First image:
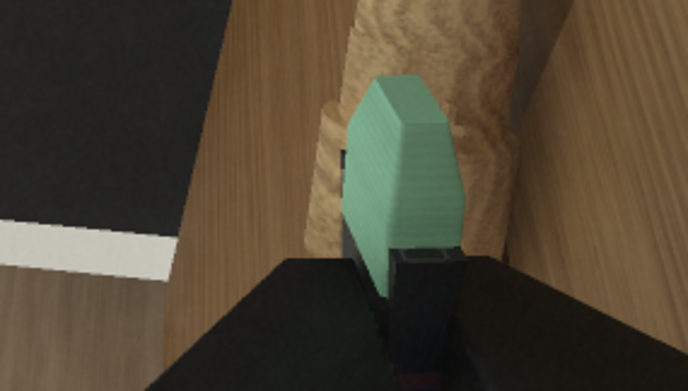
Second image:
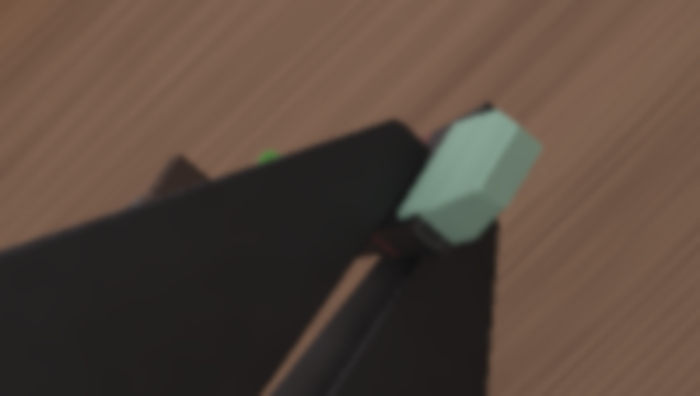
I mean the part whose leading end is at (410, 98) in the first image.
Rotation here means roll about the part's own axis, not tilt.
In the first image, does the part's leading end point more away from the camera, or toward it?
toward
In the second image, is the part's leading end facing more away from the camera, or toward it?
toward
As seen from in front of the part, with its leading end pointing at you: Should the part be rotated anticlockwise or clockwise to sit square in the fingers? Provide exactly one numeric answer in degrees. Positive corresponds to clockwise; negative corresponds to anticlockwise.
+5
